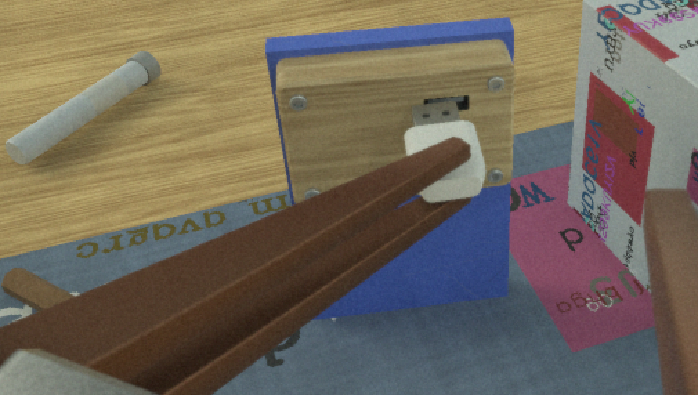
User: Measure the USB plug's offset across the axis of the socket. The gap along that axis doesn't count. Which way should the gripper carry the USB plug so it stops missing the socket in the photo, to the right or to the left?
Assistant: It should carry it to the right.
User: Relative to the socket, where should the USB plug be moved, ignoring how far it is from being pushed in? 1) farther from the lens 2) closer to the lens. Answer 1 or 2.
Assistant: 1
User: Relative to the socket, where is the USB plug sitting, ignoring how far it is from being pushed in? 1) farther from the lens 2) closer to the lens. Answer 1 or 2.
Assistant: 2
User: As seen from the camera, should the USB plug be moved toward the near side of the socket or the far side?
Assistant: far
